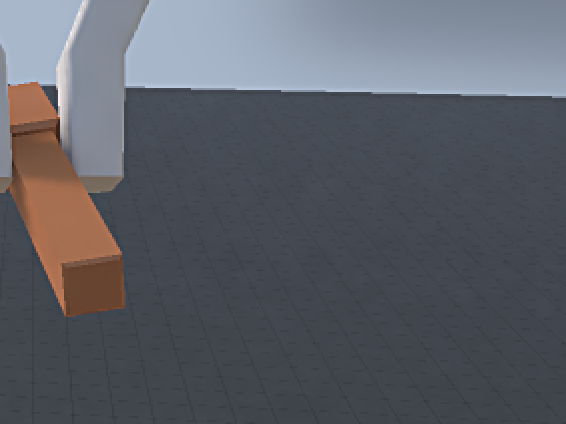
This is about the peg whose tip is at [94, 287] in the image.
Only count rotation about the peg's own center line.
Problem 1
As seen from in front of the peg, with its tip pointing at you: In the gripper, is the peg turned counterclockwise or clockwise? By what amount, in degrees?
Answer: Counterclockwise, 9 degrees

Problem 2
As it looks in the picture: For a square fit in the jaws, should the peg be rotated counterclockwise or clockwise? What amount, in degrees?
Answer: Clockwise, 9 degrees
